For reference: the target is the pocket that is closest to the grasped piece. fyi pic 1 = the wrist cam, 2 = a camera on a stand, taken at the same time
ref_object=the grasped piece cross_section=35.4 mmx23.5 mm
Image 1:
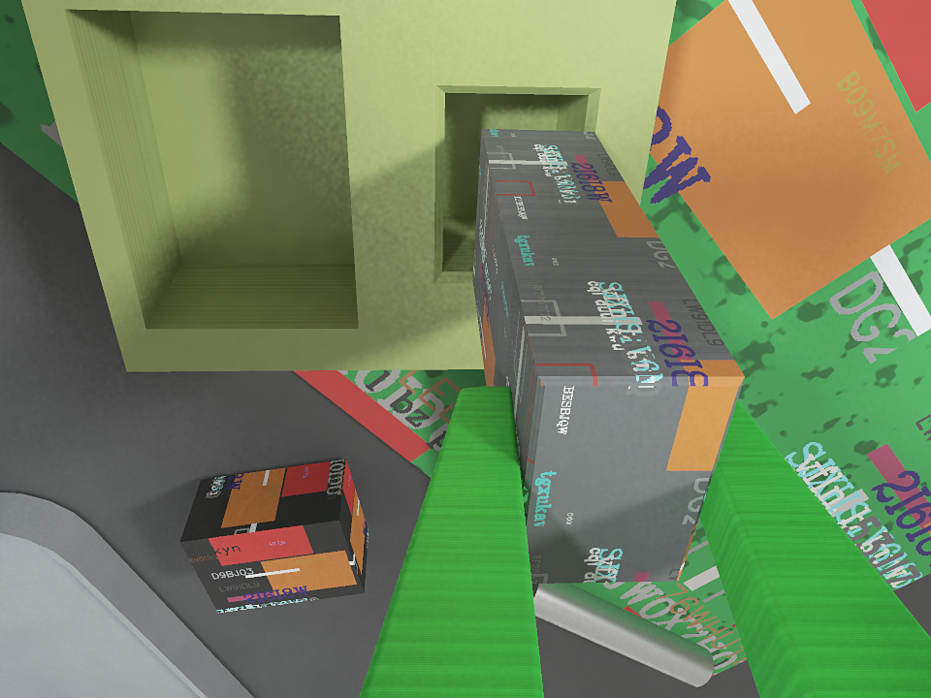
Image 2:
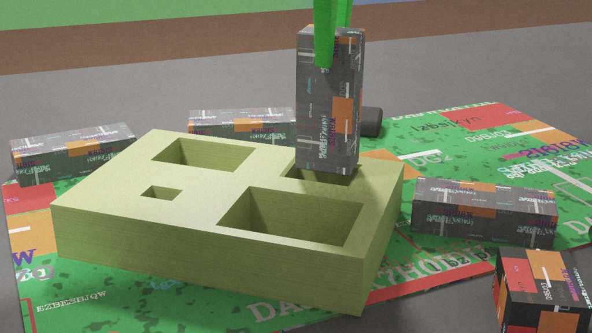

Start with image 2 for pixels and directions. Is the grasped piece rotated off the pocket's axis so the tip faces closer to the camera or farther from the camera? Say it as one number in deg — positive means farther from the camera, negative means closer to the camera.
0.0

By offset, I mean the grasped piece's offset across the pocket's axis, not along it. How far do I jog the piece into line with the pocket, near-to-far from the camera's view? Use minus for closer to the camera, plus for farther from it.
-3.1 mm

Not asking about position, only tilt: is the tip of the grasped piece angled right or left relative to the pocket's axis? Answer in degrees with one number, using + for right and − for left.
0.0

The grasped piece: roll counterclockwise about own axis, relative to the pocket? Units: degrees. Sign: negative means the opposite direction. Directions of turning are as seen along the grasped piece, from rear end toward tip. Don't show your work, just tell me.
-0.8

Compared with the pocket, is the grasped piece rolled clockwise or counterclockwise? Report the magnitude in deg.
Clockwise, 0.8°

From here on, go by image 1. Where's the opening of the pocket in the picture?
[511, 192]

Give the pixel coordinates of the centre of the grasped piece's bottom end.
[529, 208]

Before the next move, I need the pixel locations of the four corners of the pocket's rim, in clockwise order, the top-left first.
[445, 95], [590, 97], [567, 276], [442, 276]

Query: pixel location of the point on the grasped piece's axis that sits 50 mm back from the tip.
[568, 332]

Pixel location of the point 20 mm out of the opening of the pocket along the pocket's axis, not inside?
[522, 232]

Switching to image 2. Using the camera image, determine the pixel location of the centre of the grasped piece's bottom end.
[327, 165]

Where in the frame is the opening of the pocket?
[321, 170]

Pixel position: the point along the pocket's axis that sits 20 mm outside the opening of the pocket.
[322, 141]

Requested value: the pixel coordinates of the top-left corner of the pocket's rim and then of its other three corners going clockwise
[297, 157], [358, 165], [347, 184], [282, 175]

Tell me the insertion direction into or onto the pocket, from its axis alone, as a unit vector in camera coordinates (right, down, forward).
[-0.01, 0.91, 0.42]

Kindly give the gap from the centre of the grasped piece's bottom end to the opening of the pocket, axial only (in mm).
2.3 mm

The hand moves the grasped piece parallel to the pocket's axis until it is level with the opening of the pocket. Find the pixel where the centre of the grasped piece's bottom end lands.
[327, 168]

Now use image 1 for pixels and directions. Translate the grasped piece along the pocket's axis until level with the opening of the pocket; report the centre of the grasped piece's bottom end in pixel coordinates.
[528, 204]

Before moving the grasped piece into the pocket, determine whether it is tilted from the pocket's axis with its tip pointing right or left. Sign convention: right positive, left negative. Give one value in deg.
0.0

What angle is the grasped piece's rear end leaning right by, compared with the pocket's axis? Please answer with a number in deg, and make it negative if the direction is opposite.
0.0

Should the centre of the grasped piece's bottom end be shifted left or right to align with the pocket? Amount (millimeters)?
Left, 2.8 mm

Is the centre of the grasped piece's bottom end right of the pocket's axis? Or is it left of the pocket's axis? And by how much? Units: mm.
Right, 2.8 mm
